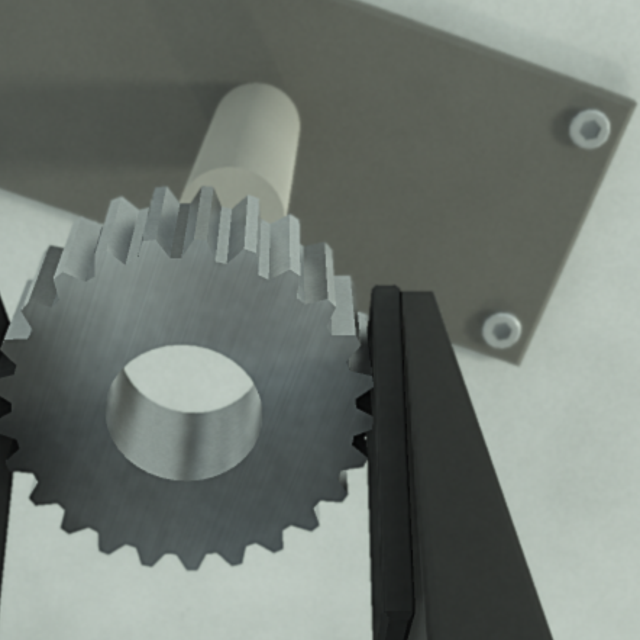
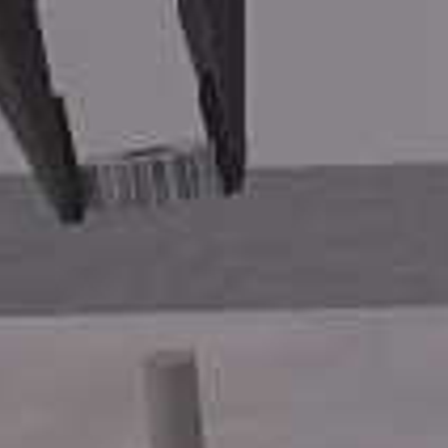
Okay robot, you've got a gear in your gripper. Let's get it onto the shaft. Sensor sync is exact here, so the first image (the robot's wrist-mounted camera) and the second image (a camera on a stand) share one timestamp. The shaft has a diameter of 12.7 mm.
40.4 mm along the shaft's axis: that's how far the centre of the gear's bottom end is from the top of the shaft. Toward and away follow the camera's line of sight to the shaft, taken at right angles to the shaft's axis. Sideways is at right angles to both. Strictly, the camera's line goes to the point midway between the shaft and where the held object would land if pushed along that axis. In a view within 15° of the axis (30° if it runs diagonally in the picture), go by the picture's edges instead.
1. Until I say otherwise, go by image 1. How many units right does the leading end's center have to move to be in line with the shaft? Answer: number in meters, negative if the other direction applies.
0.0003

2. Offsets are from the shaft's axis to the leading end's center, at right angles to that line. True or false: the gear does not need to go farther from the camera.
False

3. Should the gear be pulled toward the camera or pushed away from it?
pushed

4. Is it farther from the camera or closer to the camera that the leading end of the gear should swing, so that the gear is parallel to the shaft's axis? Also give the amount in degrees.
4° farther

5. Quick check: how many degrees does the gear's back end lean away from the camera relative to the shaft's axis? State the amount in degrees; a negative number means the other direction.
4

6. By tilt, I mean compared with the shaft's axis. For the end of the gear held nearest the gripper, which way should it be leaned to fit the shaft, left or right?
left

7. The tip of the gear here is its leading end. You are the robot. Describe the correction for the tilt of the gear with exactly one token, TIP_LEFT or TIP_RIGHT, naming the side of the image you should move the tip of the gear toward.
TIP_RIGHT

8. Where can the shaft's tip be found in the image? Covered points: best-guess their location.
[231, 219]

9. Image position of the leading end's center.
[192, 350]

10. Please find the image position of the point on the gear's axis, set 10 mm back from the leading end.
[184, 407]

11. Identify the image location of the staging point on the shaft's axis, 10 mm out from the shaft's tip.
[223, 247]

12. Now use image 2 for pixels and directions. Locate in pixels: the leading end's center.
[153, 198]

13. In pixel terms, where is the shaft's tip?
[168, 358]

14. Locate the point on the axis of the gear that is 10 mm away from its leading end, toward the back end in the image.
[147, 157]

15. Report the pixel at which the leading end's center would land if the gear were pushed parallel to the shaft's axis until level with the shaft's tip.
[169, 358]

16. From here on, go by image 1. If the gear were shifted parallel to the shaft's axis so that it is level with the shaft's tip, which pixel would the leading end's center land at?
[230, 213]

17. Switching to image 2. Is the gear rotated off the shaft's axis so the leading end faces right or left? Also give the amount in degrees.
3° right

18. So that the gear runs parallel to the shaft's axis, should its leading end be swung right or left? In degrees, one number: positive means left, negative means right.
3
